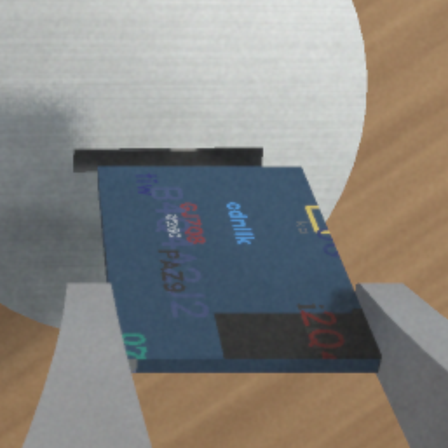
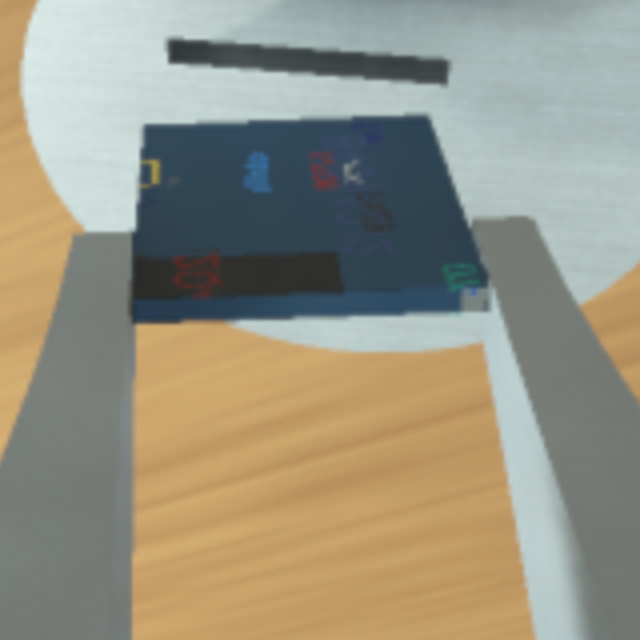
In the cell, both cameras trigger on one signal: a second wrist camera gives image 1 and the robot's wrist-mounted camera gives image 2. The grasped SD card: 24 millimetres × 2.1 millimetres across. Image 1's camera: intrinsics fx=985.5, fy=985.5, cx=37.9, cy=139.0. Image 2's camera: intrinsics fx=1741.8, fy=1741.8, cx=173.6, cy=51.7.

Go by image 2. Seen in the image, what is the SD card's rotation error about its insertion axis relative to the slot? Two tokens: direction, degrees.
anticlockwise 3

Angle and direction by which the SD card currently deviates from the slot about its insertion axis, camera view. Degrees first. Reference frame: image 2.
3° counterclockwise

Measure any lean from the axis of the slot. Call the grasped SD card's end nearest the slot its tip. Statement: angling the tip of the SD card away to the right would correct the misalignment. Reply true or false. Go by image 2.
true

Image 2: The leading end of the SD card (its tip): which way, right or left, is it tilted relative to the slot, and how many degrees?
Left, 6°

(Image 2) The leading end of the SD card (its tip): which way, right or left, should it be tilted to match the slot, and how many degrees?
Right, 6°

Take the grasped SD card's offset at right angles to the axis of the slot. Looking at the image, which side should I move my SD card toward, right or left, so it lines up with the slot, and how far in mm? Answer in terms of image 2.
Right, 0.9 mm

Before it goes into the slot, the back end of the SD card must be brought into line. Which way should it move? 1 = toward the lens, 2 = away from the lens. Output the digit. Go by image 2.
2

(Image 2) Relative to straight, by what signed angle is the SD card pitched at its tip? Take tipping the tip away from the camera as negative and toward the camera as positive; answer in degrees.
-21°
